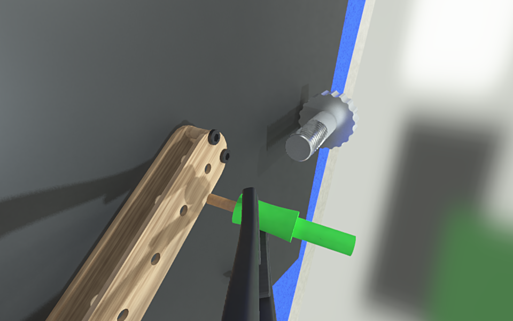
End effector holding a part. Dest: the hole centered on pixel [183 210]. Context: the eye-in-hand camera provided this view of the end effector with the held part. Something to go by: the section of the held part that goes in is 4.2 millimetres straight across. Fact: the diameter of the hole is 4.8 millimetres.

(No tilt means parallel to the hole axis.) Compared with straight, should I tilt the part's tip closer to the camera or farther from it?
Farther from the camera.
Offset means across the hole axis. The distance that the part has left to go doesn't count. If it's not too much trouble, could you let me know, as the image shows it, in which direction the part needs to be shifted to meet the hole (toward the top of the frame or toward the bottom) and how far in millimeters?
Toward the bottom of the frame, 7.7 mm
